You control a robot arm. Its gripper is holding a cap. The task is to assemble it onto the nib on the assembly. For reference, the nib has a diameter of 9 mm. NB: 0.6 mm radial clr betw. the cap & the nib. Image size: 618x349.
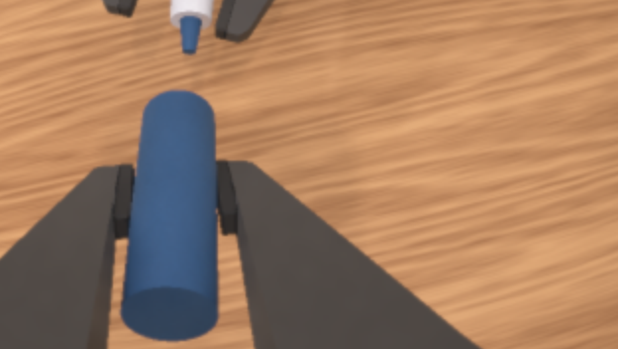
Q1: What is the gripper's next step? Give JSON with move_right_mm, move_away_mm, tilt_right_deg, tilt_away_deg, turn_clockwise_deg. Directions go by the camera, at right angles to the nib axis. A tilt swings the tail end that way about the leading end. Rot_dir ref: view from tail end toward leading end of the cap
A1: {"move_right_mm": 1.2, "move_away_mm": 4.0, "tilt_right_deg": -1, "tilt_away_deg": 32, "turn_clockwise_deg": 0}
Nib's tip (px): (189, 52)
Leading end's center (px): (178, 118)
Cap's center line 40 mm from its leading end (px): (169, 305)
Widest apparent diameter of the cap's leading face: 73 px
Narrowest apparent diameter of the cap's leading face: 57 px
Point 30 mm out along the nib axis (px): (180, 206)
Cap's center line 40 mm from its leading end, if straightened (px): (164, 348)
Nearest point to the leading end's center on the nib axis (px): (184, 126)
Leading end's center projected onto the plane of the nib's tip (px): (183, 42)
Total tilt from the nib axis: 32.5°
